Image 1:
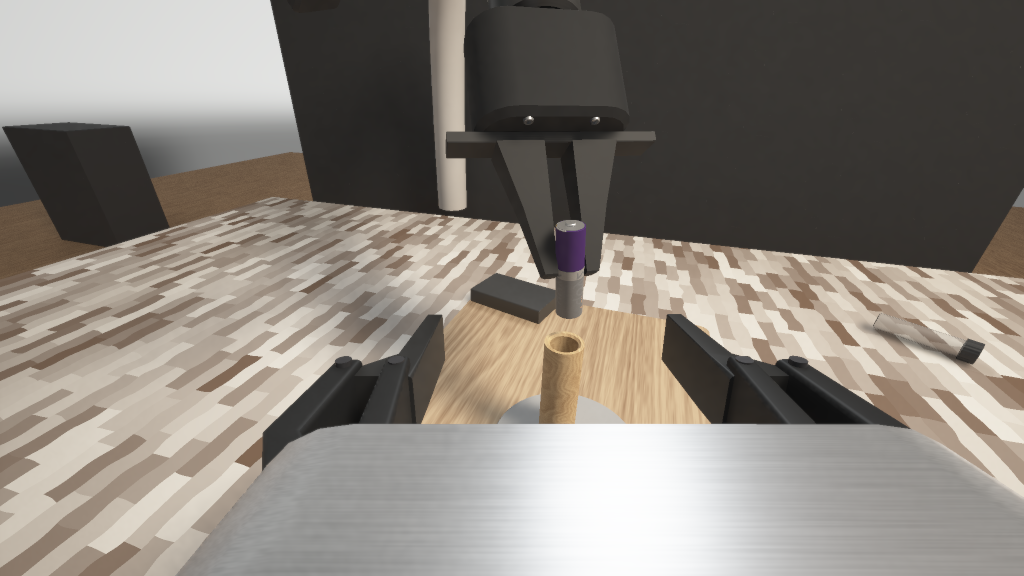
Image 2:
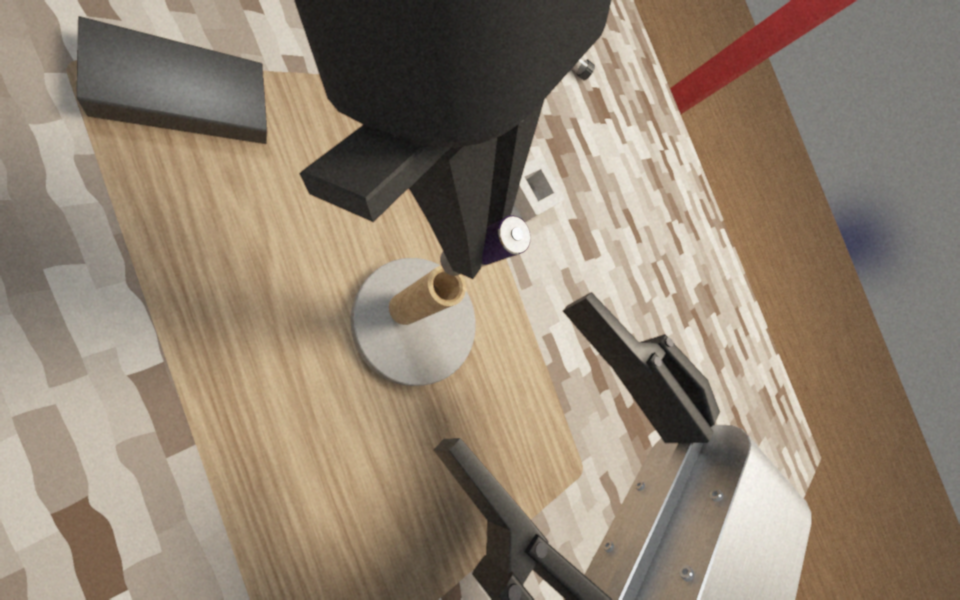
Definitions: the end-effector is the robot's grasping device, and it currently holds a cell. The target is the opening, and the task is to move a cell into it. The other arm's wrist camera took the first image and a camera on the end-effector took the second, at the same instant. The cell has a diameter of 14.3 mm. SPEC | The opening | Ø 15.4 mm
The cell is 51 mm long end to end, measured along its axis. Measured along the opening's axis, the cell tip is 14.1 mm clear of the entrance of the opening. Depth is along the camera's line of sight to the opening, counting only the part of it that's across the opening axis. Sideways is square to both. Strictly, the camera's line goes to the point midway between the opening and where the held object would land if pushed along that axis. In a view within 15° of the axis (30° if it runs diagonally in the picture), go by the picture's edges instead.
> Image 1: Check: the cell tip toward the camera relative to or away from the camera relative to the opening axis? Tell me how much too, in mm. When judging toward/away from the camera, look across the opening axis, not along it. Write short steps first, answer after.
Image 1: tip at [568, 311], opening at [564, 342]
Image 2: tip at [453, 261], opening at [447, 285]
Let g be the gap along the axis, d the offset away from image 1's camera, and s the offset to the right in image 1
s ≈ 0.7 mm
In image 1 it looks 16.6 mm out along the axis: 0.82 g + 0.57 d = 16.6
In image 2 it looks -8.7 mm across the axis (down is positive): -1.0 d + 0.03 s = -8.7
Solving: g = 14.2 mm, d = 8.7 mm
Answer: Away, 8.7 mm
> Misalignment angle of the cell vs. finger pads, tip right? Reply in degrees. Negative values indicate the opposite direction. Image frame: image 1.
5
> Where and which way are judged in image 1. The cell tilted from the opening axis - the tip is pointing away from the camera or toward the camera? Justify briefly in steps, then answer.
Tip at [568, 311]
50 mm back along its center line: [570, 225]
If it were straight, that would be at [577, 221]
The difference has a component of 3.0 px toward the camera
At about 0.65 px/mm, that's 3.0 / 0.65 = 4.6 mm
Its rear end leans asin(4.6 / 50) = 5° that way, so its tip points away from the camera
Answer: Away
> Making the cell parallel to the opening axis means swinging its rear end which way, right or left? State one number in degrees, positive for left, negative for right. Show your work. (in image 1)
Tip at [568, 311]
50 mm back along its center line: [570, 225]
If it were straight, that would be at [577, 221]
The difference has a component of 6.5 px left
At about 2.12 px/mm, that's 6.5 / 2.12 = 3.1 mm
Its rear end leans asin(3.1 / 50) = 4° that way, so its tip points right
Answer: -4
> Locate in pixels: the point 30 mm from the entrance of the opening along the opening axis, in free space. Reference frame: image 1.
[569, 292]
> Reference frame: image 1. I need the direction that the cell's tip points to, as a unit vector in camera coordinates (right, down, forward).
[0.06, 0.85, 0.53]
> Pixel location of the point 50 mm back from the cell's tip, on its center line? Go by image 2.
[515, 234]
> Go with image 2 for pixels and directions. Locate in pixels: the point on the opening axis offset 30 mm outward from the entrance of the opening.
[477, 268]
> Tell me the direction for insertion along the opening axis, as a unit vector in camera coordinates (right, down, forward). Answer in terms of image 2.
[-0.52, 0.21, 0.83]
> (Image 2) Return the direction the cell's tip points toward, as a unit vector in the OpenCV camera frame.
[-0.51, 0.10, 0.85]
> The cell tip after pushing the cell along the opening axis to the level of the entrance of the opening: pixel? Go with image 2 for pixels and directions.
[440, 269]
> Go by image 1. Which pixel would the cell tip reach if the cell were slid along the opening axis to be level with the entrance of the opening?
[566, 333]
